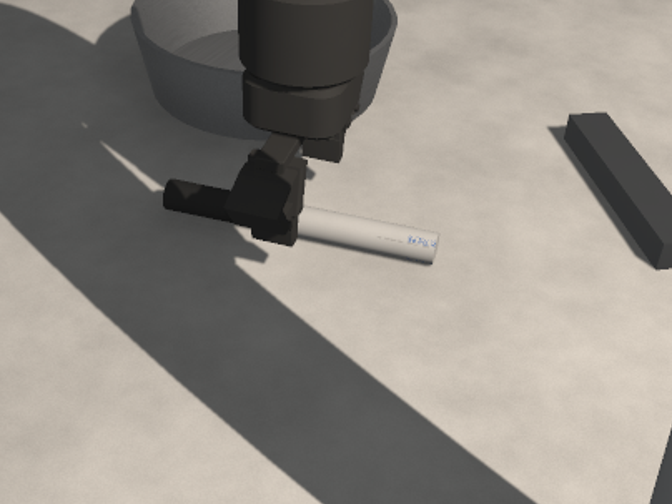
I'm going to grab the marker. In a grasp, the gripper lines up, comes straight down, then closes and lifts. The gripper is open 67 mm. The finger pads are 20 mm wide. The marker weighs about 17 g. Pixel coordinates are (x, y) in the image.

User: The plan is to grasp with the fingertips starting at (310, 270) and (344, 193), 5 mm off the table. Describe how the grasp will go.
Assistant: It's held firmly, and lifts cleanly.
